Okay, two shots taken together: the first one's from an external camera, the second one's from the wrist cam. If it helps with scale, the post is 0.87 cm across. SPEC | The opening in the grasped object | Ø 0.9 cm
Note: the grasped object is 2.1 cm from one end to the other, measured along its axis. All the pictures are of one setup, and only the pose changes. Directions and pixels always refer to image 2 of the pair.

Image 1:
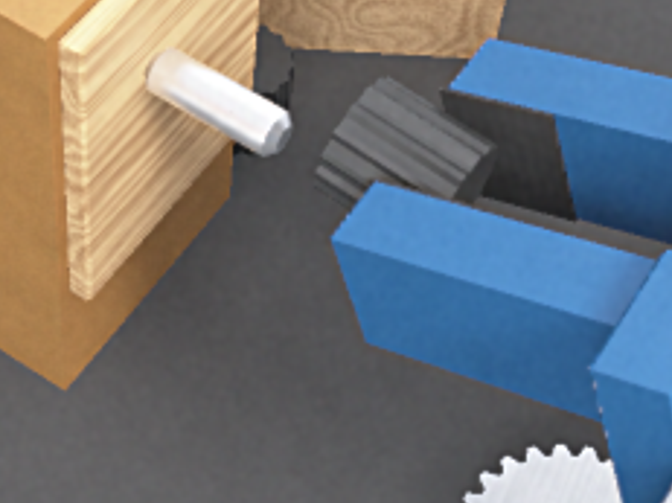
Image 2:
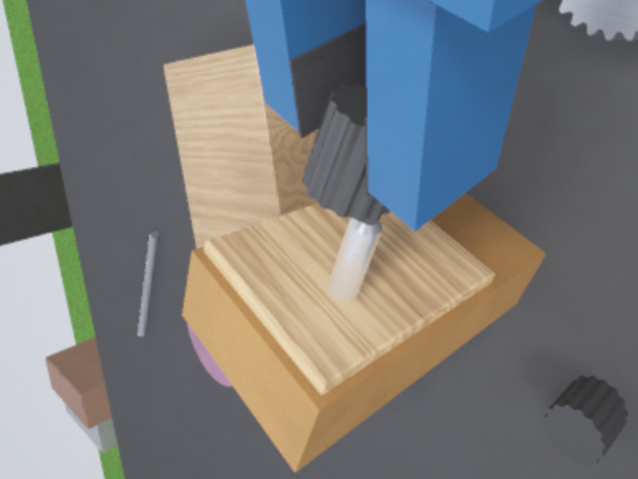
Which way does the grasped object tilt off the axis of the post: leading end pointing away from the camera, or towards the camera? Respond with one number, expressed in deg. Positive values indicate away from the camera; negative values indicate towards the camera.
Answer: -1
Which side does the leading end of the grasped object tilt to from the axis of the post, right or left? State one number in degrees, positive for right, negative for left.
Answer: -3
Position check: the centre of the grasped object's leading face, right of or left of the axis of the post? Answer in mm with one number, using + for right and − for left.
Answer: -6.8
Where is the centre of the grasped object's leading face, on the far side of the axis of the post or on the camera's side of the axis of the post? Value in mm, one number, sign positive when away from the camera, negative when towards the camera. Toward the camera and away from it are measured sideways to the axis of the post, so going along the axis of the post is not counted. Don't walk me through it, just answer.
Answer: -8.4
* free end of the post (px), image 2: (368, 218)
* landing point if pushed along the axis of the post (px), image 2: (335, 229)
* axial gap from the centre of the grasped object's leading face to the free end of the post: 12.2 mm

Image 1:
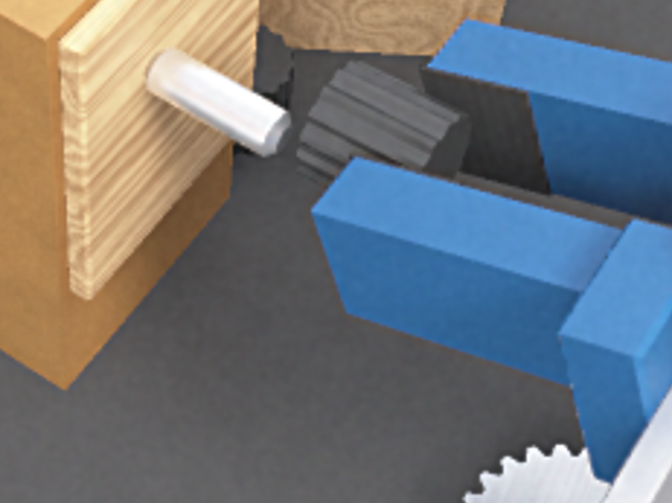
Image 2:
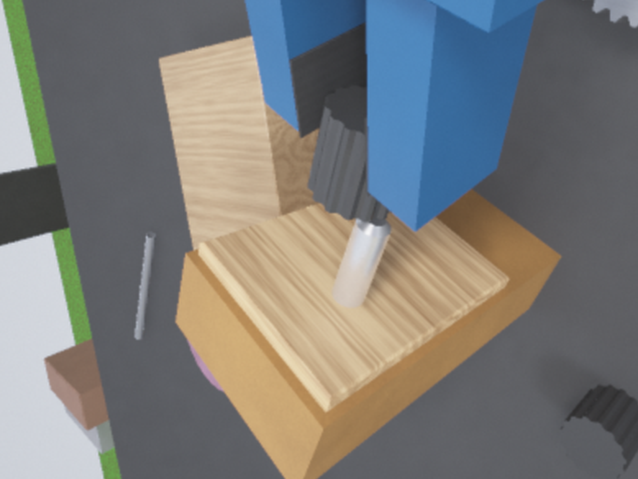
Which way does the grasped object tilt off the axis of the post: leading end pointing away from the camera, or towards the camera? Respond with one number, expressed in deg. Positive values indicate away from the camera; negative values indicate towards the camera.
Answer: +3
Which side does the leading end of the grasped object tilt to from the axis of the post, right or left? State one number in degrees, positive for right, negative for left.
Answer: +2
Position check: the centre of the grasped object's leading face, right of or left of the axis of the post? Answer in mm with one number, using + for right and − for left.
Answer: -7.0
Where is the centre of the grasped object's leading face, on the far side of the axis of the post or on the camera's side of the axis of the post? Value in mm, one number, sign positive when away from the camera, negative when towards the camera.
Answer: +1.1
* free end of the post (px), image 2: (375, 219)
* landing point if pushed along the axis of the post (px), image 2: (348, 206)
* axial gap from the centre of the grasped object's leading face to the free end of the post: 5.0 mm

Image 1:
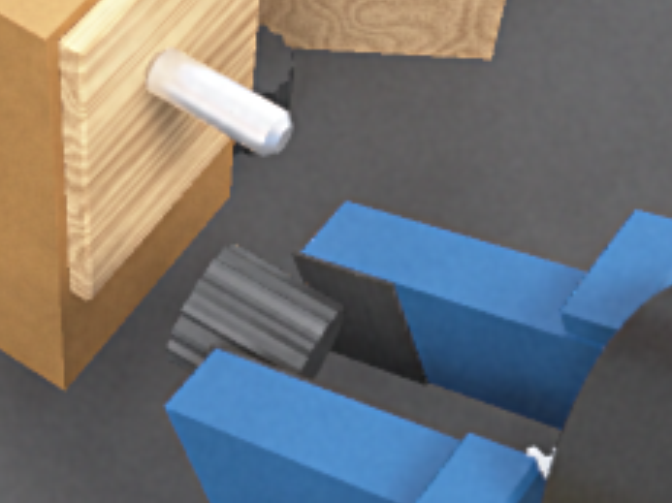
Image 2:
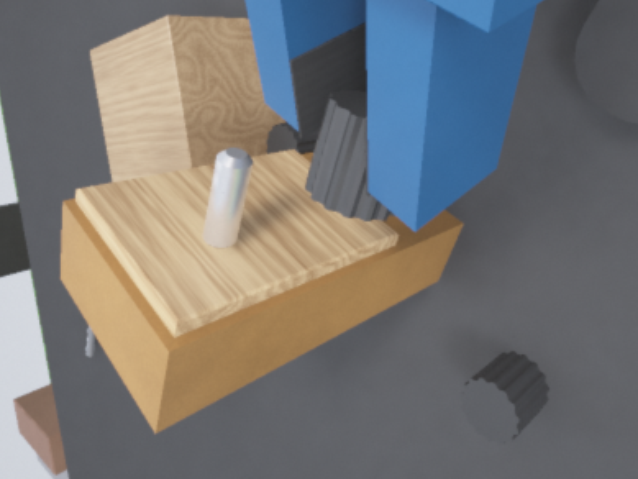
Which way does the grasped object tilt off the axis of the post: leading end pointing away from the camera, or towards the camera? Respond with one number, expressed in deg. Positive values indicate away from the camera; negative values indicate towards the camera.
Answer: -5
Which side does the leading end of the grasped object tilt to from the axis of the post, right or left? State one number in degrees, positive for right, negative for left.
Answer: 0
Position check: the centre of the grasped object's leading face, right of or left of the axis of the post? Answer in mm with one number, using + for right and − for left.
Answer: +28.3
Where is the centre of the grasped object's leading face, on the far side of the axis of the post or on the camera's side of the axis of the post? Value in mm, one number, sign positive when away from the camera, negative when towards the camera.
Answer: -11.5
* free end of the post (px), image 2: (236, 153)
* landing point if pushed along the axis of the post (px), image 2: (348, 206)
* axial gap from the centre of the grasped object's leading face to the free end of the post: 3.1 mm
